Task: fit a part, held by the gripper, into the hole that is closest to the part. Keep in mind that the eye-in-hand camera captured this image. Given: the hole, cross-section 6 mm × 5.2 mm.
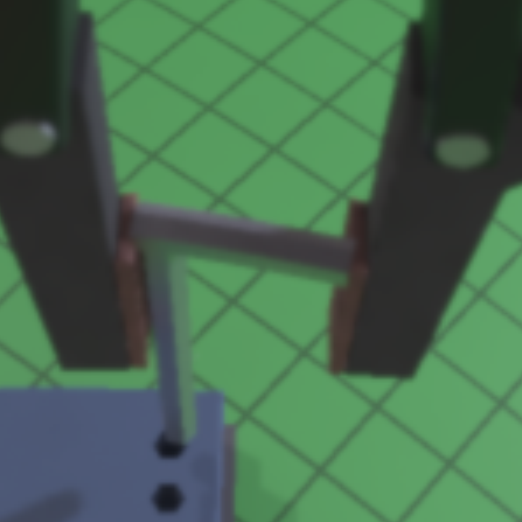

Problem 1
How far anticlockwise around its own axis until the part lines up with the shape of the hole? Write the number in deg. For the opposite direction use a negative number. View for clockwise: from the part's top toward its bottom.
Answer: +11

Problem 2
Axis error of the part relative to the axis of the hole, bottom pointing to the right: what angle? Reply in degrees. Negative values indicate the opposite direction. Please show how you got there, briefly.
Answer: Bottom at (179, 430)
50 mm back along its center line: (165, 279)
If it were straight, that would be at (187, 279)
The difference has a component of 21.6 px to the left
At about 8.18 px/mm, that's 21.6 / 8.18 = 2.6 mm
Its top leans asin(2.6 / 50) = 3° that way, so its bottom points to the right
Final answer: +3

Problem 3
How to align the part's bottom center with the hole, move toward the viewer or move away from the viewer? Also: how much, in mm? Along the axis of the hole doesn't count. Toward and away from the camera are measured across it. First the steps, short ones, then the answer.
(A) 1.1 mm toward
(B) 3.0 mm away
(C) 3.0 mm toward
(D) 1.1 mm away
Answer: Bottom at (179, 430), hole at (170, 445)
Gap along the axis ≈ 9.9 mm
Pushed straight in, it lands at (178, 451)
Its miss has a component of 6.0 px toward the viewer
Scale that way ≈ 5.31 px/mm
Offset = 6.0 / 5.31 = 1.1 mm
Final answer: D
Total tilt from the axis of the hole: 3 degrees
